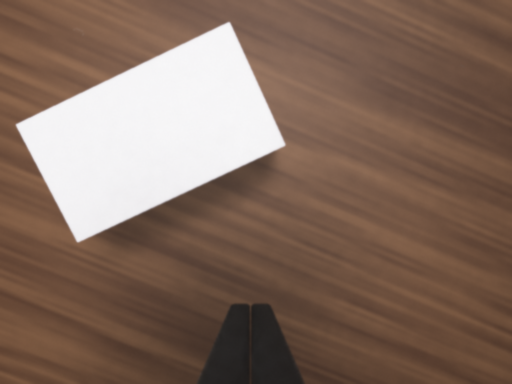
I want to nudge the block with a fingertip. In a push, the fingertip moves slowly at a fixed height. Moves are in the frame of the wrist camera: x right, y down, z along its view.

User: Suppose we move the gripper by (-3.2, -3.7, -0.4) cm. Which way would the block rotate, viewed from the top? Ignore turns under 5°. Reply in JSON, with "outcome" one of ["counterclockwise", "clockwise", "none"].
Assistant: {"outcome": "clockwise"}

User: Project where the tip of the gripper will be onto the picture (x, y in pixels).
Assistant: (105, 154)
